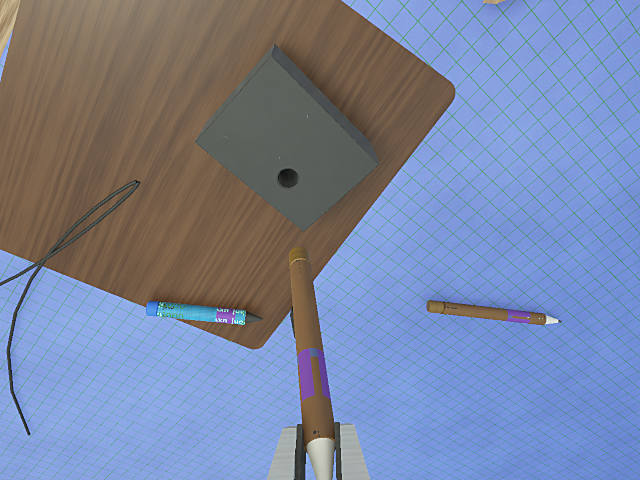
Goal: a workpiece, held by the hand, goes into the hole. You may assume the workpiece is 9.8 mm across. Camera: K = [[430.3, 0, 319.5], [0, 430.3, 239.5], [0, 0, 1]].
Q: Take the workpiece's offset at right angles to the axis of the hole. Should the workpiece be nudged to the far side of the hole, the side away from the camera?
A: No

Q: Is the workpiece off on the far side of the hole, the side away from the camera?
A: Yes

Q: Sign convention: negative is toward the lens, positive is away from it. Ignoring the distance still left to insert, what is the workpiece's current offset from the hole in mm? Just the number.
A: 15.9

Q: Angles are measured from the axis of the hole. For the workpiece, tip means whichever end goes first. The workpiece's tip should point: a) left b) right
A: b

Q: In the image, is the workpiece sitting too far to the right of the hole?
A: Yes
